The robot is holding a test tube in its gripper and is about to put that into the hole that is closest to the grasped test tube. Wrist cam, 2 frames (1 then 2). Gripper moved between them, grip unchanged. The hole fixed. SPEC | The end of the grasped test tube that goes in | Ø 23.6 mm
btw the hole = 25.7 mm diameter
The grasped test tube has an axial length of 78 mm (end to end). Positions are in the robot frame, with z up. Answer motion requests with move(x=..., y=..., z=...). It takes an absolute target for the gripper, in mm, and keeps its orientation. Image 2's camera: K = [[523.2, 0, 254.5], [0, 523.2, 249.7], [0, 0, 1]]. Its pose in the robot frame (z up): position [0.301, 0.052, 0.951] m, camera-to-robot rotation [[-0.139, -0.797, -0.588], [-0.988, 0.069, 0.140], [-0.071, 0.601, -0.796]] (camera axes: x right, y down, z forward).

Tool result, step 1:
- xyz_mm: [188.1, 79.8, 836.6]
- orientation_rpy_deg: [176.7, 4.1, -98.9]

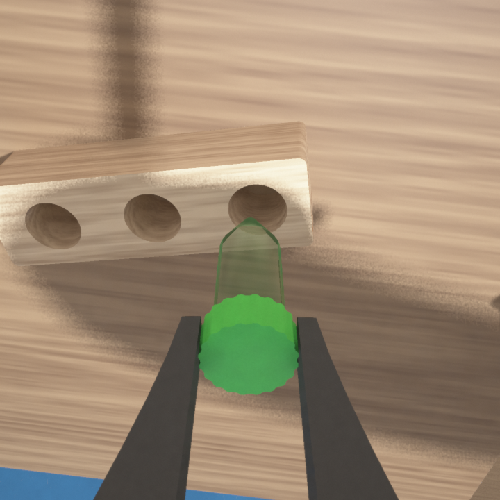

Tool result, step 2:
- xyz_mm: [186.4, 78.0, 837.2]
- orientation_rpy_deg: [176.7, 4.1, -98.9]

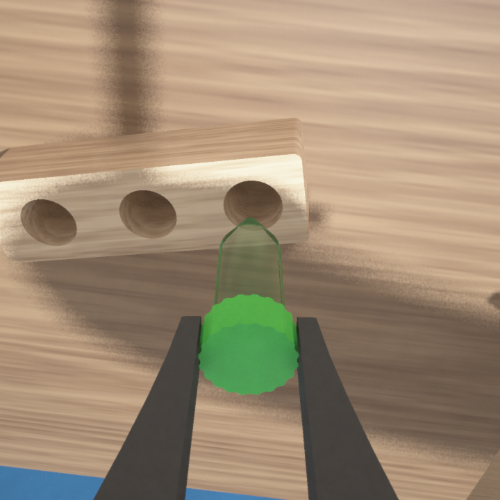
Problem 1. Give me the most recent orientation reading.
[176.7, 4.1, -98.9]
